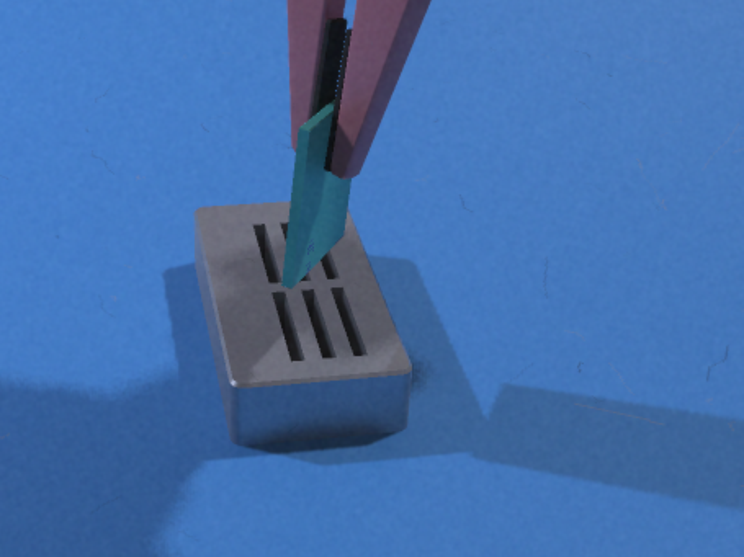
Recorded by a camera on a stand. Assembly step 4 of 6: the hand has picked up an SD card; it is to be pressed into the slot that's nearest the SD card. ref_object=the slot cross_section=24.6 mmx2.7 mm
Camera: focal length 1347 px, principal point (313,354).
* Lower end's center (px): (313,260)
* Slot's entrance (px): (318,322)
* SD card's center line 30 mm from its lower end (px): (331,116)
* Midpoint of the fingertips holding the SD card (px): (324,164)
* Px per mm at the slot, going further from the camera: 2.8
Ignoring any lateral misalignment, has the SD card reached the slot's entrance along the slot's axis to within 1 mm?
No
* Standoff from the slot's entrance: 15.1 mm
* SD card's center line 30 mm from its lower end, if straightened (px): (317,116)
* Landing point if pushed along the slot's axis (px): (311,326)
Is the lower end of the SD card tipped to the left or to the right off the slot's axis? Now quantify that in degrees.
Left, 5 deg
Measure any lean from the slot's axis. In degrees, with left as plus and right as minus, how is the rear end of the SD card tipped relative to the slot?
-5°
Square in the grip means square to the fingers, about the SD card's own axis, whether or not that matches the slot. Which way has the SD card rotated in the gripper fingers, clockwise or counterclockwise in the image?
Counterclockwise
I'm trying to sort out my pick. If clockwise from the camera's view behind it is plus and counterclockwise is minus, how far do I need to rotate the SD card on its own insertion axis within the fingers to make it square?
25°
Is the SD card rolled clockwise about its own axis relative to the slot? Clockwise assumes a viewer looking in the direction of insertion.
Yes
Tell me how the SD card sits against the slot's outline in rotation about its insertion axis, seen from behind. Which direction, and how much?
Clockwise, 35 degrees
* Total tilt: 5 deg
